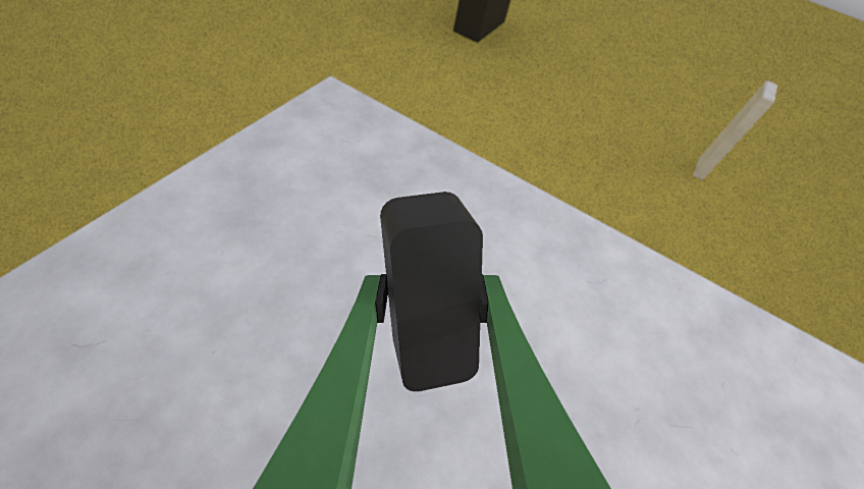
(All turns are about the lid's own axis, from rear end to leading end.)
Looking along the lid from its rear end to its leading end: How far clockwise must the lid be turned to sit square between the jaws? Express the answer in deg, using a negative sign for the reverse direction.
+2
